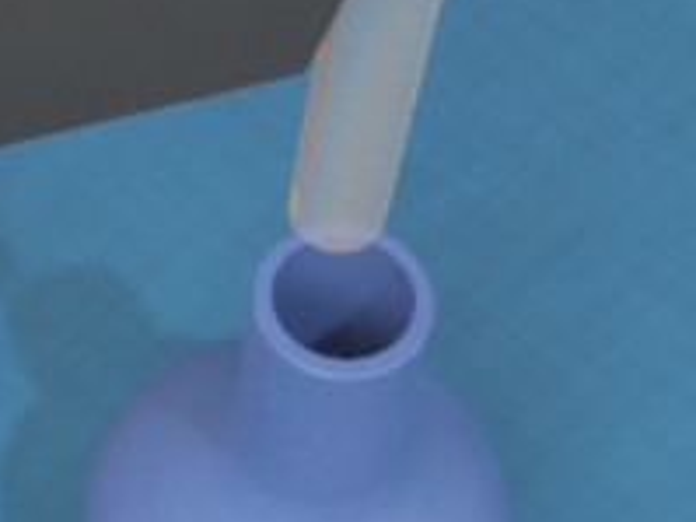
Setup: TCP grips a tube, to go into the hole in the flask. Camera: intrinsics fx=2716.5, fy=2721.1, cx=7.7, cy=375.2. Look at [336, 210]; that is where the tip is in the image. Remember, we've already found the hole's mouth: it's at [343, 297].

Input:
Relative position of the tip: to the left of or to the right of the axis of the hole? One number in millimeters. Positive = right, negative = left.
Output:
-2.4
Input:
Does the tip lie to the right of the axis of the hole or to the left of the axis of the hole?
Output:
left
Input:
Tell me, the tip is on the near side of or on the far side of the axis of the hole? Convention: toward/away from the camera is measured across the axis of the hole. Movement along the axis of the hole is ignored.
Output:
near side
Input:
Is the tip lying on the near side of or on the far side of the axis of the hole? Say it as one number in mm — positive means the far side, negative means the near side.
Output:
-7.2
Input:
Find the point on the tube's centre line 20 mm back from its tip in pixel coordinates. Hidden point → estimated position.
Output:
[362, 98]
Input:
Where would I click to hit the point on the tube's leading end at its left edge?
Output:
[289, 201]
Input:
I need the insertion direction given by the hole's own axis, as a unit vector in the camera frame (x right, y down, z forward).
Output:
[0.00, 0.49, 0.87]
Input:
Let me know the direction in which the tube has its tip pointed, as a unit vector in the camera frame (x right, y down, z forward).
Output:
[-0.01, 0.47, 0.88]
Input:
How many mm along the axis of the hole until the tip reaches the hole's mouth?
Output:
27.6 mm
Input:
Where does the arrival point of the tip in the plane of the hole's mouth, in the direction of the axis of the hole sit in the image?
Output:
[310, 348]
